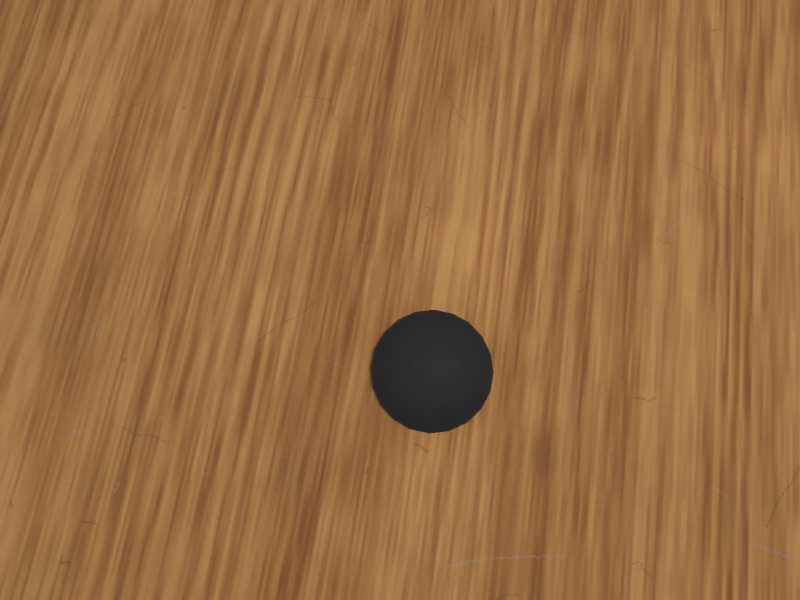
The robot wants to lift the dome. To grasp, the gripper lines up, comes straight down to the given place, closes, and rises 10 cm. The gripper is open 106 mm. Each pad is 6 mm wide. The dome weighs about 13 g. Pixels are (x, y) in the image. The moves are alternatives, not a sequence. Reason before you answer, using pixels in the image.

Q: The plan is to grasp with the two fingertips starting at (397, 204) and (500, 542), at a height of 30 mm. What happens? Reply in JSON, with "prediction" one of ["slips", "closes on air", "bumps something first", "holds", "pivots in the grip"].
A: Way in: clear.
Between the pads: nothing. They close 8 mm short of it.
Answer: {"prediction": "closes on air"}

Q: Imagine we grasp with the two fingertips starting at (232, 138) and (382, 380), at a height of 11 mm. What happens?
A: Way in: a finger hits the dome at (399, 390).
Answer: A finger hits the dome on the way in.
